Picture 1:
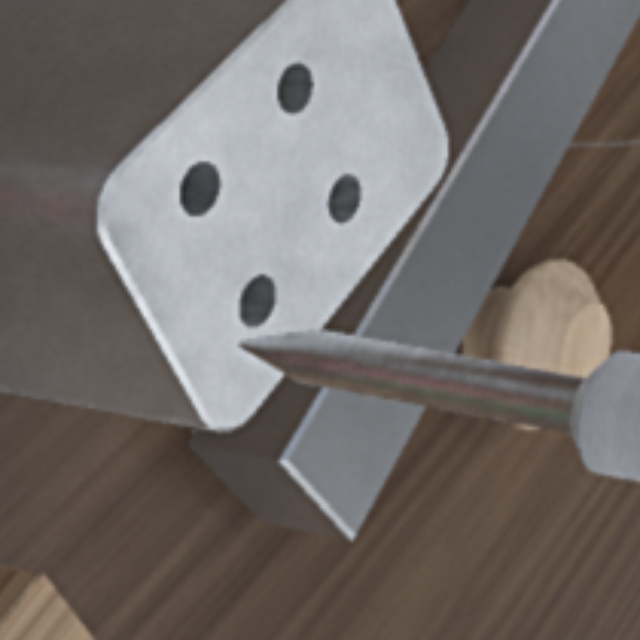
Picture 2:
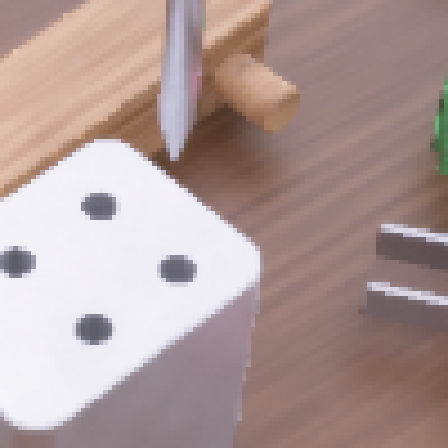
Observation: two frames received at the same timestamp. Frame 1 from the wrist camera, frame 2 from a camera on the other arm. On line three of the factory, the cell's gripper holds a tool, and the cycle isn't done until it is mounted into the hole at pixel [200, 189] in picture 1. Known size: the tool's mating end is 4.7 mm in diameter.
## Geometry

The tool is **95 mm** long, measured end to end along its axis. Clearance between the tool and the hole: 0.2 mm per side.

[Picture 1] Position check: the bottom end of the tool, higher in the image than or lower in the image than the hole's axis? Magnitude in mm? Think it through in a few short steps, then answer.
Leading end at x=241, y=343, hole at x=200, y=189
Gap along the axis ≈ 6.4 mm
Pushed straight in, it lands at x=182, y=333
Its miss has a component of 146.6 px down in the image
Scale that way ≈ 11.34 px/mm
Offset = 146.6 / 11.34 = 12.9 mm
So: 12.9 mm lower
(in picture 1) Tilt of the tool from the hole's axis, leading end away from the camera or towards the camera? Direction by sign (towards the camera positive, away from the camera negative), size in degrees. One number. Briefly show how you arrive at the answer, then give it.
If it were straight, the tool would be seen about 51° from end-on
It's seen about 52° from end-on
Its tail end leans 52 - 51 = 1° away from the camera, so its leading end points towards the camera
So: 1
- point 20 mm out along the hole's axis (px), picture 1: x=388, y=215
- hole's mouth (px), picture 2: x=177, y=269
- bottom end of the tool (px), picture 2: x=174, y=158
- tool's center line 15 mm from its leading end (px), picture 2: x=181, y=67
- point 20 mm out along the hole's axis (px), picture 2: x=189, y=156
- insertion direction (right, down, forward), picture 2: [-0.01, 0.52, 0.86]
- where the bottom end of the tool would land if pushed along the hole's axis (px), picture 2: x=170, y=193
